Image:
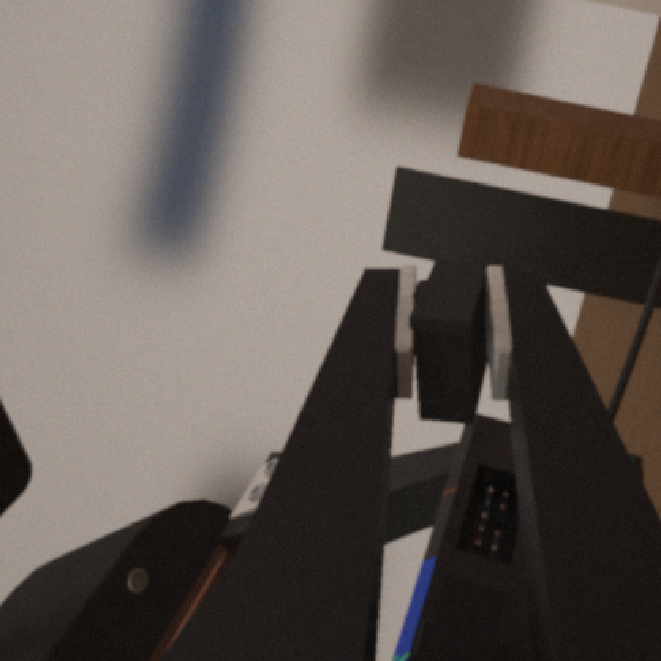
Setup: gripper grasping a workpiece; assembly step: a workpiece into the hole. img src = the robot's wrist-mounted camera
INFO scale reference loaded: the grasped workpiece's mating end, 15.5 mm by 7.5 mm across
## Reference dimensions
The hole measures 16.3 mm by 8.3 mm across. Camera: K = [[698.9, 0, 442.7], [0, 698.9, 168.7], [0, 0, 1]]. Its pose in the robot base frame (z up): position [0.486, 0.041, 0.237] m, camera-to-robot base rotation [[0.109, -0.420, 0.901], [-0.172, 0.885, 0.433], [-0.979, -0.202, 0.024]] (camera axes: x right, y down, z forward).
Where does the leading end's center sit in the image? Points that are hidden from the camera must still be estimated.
(456, 388)
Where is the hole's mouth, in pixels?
(493, 510)
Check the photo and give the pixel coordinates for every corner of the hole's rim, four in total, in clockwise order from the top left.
(478, 463), (527, 477), (511, 565), (456, 548)
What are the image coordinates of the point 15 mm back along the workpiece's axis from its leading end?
(451, 296)
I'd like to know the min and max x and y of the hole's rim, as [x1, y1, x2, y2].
[456, 463, 527, 565]
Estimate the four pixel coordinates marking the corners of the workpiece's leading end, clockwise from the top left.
(441, 357), (489, 360), (473, 426), (419, 421)
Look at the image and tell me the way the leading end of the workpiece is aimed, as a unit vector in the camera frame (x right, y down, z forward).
[0.05, 0.95, 0.31]
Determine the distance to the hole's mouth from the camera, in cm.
12.2 cm
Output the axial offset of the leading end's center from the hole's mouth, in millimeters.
22 mm
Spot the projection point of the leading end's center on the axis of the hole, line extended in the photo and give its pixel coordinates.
(513, 403)
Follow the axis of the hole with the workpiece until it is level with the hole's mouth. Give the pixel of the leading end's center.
(441, 495)
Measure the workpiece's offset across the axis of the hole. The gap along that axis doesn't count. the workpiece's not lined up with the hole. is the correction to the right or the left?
to the right
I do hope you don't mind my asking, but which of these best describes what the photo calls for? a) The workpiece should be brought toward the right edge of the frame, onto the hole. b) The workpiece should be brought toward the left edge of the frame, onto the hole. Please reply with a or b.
a
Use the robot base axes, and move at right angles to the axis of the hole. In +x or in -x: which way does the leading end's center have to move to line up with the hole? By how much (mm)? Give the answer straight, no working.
-x, 1 mm
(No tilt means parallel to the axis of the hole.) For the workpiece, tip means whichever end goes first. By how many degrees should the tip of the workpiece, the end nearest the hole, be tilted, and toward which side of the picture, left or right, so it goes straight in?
9° to the left
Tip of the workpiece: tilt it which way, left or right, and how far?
9° to the left
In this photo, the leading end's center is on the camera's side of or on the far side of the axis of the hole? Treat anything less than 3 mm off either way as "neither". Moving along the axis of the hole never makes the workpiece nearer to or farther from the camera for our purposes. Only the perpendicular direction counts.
neither
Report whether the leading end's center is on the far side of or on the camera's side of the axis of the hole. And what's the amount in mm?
Far side, 1 mm
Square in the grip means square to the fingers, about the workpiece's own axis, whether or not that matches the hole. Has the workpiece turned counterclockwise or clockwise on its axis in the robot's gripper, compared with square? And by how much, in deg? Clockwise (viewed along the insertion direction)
Clockwise, 11°
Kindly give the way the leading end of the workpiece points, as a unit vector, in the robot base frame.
[-0.11, 0.97, -0.23]
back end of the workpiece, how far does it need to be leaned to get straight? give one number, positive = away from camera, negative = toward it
-6°
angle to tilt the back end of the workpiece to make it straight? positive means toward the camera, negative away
+6°
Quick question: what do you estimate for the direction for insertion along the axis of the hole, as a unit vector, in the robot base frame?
[0.00, 1.00, -0.08]
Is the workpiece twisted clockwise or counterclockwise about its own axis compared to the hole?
Counterclockwise
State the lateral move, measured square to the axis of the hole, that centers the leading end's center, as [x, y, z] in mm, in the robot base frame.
[-1.2, -0.6, -8.3]
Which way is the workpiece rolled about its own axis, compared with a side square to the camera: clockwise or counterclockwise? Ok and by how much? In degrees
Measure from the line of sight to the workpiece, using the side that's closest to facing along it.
Clockwise, 12°
